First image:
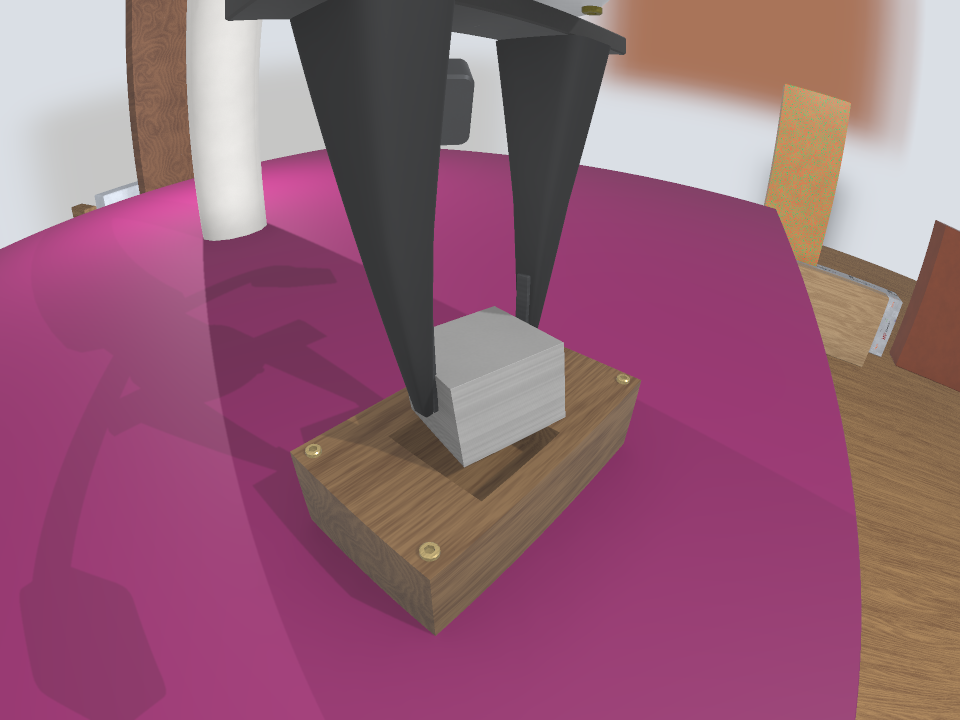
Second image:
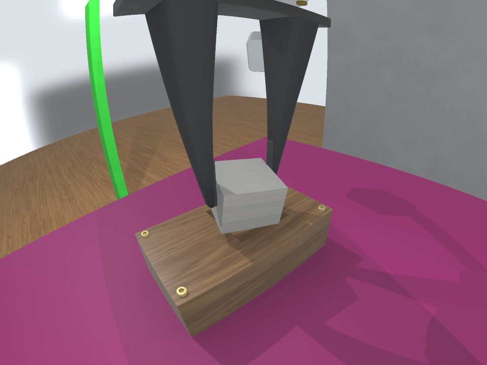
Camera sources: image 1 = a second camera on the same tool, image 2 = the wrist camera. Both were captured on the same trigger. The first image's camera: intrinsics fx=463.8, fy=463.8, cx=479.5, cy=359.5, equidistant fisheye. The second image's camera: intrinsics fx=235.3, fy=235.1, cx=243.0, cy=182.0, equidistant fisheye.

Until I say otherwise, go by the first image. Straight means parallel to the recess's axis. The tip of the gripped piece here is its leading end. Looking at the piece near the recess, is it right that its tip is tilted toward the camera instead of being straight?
Yes
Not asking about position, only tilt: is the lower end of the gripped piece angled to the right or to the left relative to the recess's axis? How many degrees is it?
8° right
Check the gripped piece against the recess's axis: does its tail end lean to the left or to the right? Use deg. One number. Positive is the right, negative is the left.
-8
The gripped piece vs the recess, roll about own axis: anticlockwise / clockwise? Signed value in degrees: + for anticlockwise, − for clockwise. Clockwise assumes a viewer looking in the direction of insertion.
-18
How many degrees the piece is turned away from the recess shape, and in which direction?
18° clockwise
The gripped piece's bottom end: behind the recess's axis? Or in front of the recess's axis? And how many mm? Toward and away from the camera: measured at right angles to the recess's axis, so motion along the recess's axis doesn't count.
4.1 mm behind
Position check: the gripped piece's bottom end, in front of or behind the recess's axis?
behind
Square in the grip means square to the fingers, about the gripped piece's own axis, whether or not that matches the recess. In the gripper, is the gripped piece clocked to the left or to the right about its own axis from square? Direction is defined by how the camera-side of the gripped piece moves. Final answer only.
left
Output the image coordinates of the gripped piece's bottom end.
(485, 413)
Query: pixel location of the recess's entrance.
(475, 435)
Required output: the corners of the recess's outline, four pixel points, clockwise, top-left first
(388, 436), (470, 385), (560, 432), (481, 501)
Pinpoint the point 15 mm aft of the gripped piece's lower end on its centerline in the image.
(479, 371)
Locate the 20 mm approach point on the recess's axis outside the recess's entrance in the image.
(477, 381)
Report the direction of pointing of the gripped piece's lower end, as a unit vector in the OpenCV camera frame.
[0.11, 0.87, 0.49]
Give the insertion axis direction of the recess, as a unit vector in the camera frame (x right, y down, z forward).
[-0.03, 0.85, 0.53]
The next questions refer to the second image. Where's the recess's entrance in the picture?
(246, 213)
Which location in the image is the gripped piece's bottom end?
(240, 209)
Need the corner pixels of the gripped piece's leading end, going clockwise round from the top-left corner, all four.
(206, 196), (255, 190), (278, 223), (221, 234)
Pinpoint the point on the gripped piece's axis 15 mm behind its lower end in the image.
(243, 189)
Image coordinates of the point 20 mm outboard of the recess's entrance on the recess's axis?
(246, 185)
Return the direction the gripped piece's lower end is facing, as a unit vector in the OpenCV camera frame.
[-0.11, 0.84, 0.53]
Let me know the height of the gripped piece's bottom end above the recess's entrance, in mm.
5.5
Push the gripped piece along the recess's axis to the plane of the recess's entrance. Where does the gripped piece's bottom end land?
(241, 217)
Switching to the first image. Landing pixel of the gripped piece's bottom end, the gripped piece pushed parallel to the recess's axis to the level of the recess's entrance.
(484, 427)
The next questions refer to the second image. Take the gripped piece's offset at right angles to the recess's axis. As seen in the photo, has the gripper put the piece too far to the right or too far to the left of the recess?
It has put it too far to the left.
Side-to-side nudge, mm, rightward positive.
3.7 mm
